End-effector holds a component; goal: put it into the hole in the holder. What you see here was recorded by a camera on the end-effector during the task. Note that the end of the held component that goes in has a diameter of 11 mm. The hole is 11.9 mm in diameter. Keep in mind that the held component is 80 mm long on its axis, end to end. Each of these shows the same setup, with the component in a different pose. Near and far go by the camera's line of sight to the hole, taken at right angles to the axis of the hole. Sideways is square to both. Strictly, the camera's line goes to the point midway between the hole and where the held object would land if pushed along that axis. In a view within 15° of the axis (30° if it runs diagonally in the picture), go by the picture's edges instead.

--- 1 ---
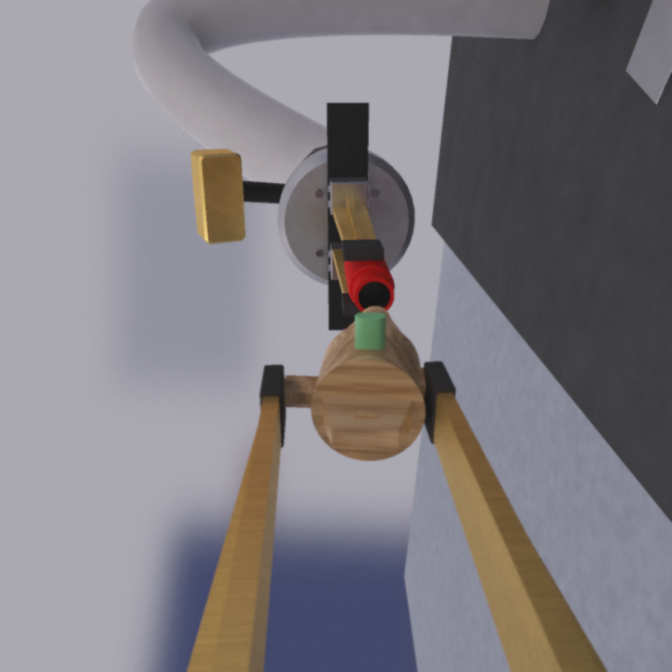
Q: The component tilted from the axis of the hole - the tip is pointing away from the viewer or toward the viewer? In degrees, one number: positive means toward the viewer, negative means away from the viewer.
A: -4

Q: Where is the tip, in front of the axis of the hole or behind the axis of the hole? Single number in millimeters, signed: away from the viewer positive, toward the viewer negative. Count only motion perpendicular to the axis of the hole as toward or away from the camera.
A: 4
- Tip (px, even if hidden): (375, 320)
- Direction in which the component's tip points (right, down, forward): [0.09, -0.35, 0.93]
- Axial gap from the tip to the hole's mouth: 13 mm

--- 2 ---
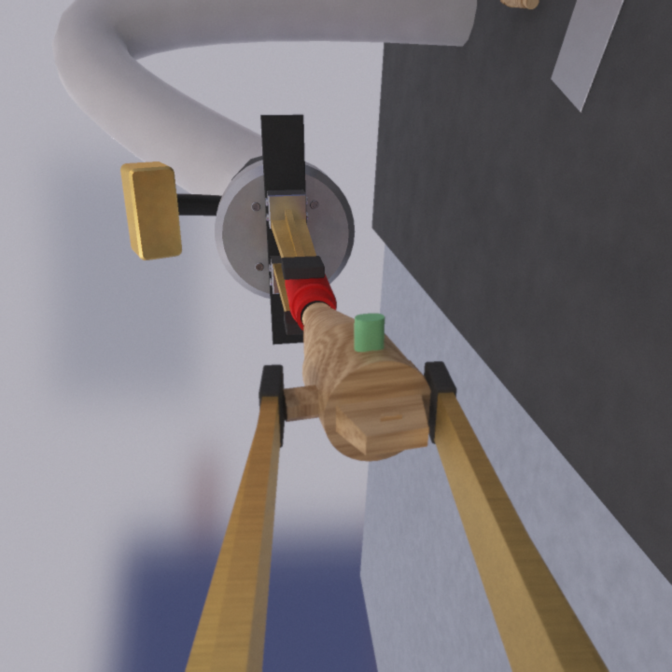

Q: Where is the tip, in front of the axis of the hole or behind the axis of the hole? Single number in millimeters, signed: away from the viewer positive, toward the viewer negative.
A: -3
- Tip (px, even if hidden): (317, 317)
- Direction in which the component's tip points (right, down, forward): [-0.25, -0.37, 0.89]
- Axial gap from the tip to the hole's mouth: 8 mm

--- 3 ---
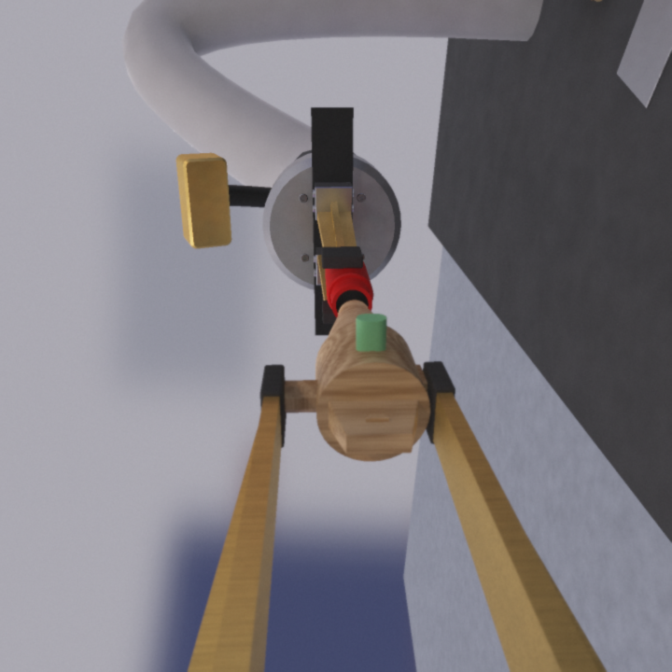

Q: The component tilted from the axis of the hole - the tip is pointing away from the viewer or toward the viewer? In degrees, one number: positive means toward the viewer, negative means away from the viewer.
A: 0

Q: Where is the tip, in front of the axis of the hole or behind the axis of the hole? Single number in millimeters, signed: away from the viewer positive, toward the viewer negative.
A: 0
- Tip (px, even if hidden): (354, 314)
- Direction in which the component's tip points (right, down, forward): [-0.04, -0.39, 0.92]
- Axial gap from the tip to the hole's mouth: 9 mm

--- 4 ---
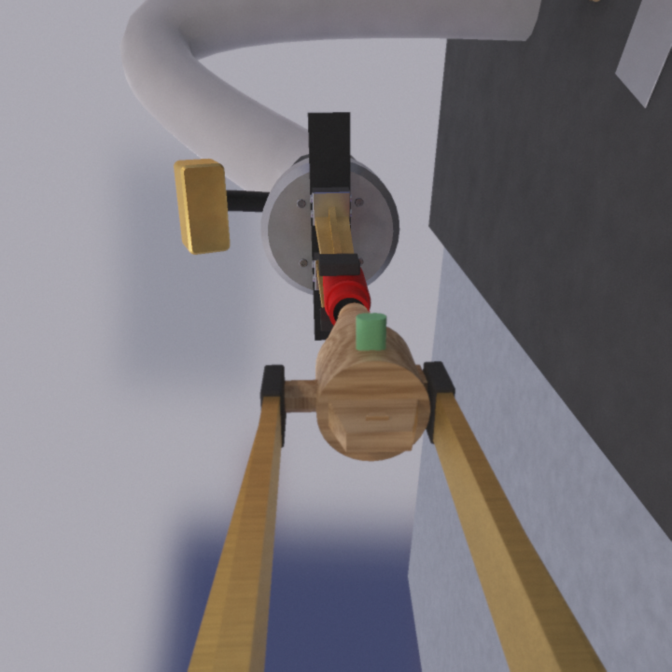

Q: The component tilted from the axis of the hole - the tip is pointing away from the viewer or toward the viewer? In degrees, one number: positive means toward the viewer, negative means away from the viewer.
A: -1

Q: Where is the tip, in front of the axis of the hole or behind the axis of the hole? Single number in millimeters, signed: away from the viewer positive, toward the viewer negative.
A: -1
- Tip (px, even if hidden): (354, 317)
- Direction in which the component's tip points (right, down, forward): [-0.04, -0.37, 0.93]
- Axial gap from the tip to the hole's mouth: 8 mm

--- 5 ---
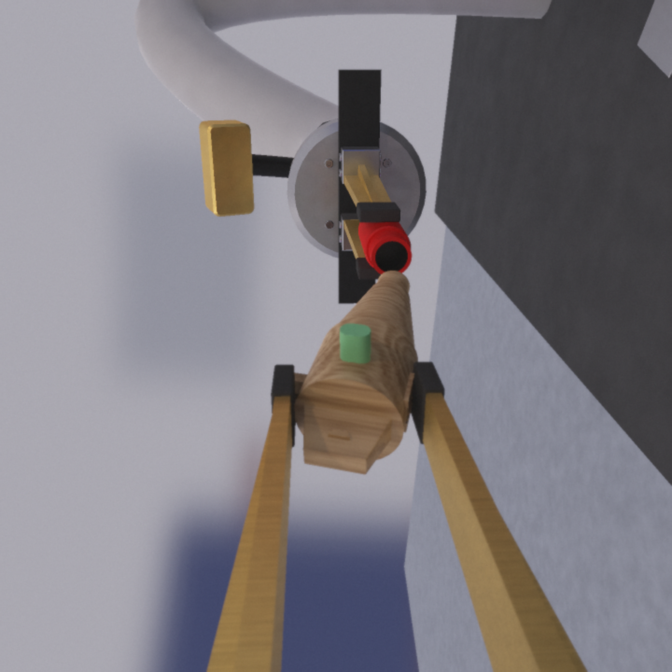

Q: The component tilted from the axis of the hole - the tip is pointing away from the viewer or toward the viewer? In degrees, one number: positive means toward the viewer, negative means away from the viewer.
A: 4

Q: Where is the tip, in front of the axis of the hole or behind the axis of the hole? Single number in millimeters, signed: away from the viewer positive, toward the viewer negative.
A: 3
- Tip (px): (393, 284)
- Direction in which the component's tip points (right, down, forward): [0.25, -0.57, 0.78]
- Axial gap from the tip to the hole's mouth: 19 mm

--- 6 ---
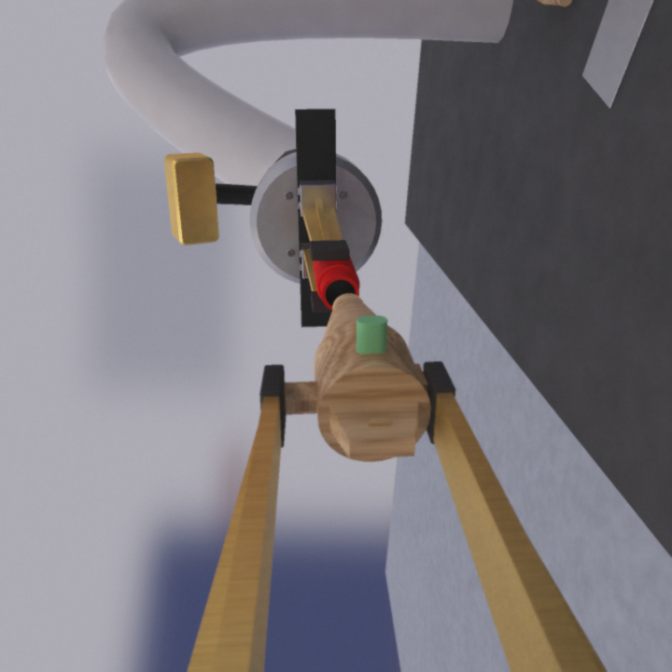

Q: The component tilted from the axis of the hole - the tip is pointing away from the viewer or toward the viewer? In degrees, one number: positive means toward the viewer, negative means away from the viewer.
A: 2

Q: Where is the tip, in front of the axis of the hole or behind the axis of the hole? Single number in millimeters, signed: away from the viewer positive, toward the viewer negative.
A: -4
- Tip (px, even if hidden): (348, 307)
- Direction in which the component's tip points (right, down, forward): [-0.07, -0.44, 0.90]
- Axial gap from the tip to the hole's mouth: 26 mm

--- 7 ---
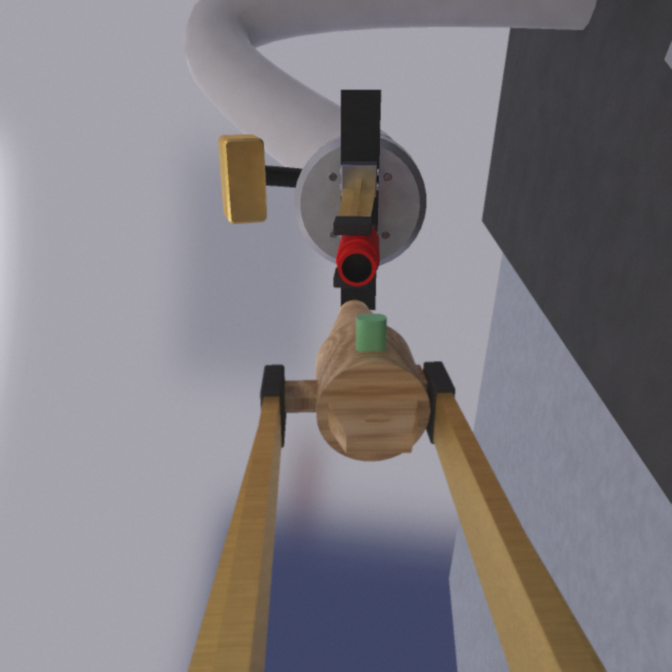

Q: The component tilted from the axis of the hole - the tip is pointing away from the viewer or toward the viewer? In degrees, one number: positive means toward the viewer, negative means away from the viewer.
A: -1

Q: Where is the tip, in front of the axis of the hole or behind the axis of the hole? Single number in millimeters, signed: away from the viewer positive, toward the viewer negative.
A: 8
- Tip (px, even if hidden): (354, 314)
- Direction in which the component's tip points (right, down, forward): [-0.04, -0.39, 0.92]
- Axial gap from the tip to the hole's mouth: 30 mm

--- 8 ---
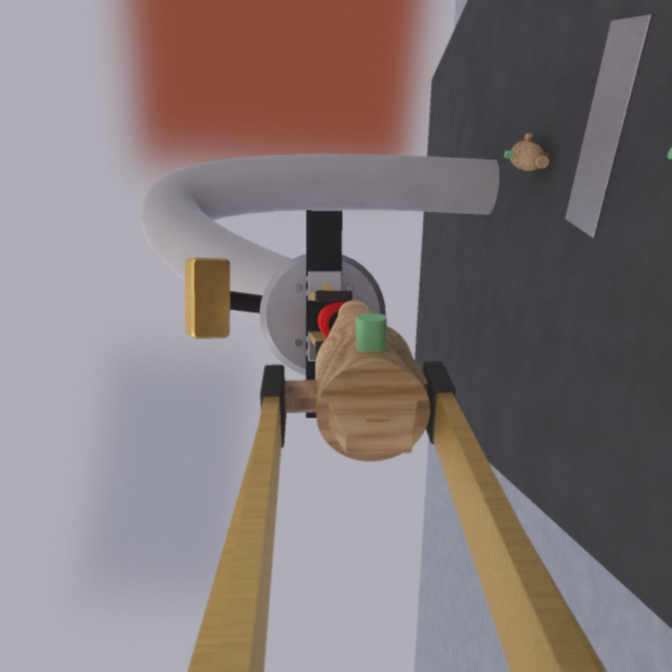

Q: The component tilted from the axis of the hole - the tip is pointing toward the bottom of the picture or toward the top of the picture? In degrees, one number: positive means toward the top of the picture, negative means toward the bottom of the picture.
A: 19

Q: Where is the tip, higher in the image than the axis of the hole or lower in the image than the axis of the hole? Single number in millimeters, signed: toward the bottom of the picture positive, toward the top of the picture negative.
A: -5
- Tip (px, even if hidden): (354, 314)
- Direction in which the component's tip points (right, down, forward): [-0.04, -0.39, 0.92]

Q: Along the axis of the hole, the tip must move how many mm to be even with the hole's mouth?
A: Can't tell exactly from nearly end-on: roughly 26 to 49 mm. A side view would settle it.
